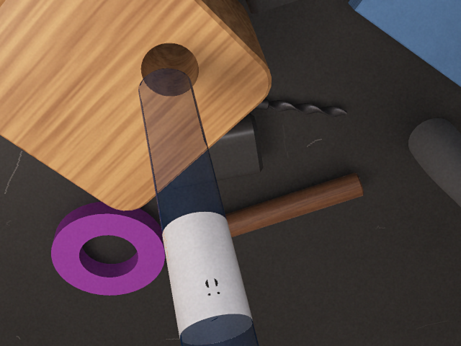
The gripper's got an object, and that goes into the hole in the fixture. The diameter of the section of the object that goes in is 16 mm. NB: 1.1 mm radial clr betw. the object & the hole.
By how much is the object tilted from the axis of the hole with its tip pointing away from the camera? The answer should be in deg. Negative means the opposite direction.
-17.7
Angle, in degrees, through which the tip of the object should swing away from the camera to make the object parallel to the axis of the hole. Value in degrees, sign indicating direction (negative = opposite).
17.7
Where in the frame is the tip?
(165, 86)
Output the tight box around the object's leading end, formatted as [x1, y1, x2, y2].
[140, 68, 188, 104]
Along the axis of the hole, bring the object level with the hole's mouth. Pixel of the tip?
(164, 70)
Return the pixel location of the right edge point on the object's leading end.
(188, 84)
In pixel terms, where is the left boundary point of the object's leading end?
(140, 88)
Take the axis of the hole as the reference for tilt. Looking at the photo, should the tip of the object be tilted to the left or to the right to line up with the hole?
To the right.
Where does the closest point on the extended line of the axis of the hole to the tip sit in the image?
(170, 87)
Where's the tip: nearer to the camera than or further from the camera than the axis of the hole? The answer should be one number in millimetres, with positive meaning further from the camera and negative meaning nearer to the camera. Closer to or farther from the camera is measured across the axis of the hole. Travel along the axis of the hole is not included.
-0.1
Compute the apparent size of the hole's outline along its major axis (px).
58 px
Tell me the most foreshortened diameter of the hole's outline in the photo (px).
53 px
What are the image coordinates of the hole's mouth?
(170, 70)
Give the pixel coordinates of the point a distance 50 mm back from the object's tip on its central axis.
(195, 229)
